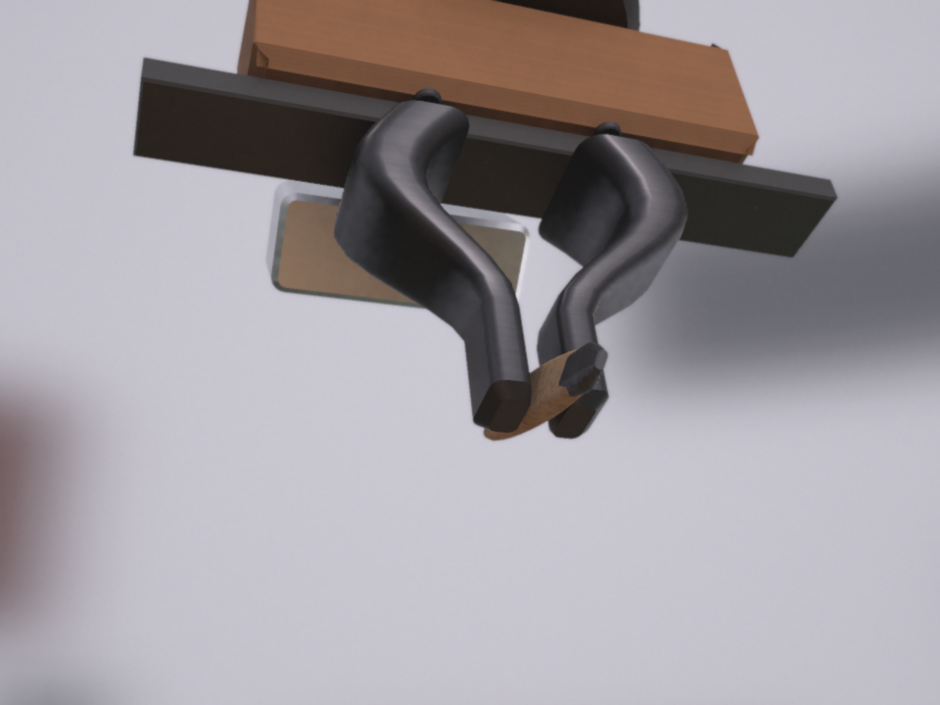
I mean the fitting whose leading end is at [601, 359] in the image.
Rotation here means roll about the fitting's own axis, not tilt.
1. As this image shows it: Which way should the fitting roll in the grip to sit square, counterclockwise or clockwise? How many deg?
18° counterclockwise
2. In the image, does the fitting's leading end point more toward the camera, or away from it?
toward
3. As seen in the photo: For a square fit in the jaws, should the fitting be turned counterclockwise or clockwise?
counterclockwise
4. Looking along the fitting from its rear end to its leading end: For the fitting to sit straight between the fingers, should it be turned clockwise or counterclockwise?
clockwise
